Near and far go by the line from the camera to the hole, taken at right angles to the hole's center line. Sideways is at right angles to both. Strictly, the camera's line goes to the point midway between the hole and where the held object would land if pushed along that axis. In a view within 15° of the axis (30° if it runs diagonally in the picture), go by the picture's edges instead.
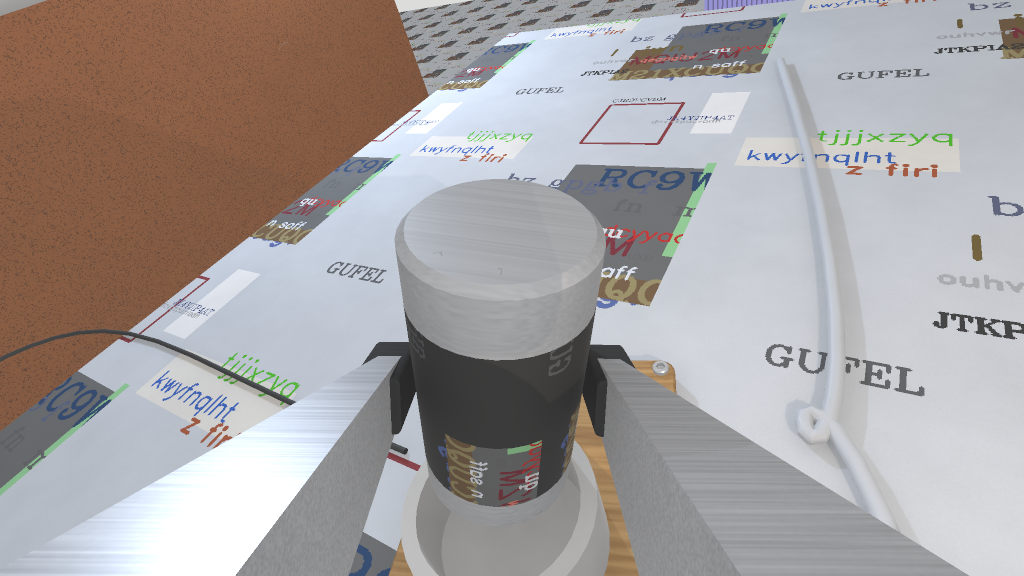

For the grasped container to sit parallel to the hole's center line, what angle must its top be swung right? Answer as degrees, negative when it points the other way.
-14
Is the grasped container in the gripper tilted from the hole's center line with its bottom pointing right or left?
Left
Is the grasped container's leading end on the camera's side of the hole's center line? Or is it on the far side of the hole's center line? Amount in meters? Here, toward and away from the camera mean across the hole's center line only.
Far side, 0.0062 m
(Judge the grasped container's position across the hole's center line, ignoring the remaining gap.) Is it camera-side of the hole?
No.
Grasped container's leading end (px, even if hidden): (498, 460)
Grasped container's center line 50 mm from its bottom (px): (499, 346)
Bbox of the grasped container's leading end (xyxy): [435, 409, 562, 522]
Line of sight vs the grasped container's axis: 32 degrees
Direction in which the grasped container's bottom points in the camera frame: [-0.02, 0.77, 0.63]
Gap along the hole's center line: 0.0077 m
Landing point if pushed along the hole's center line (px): (505, 473)
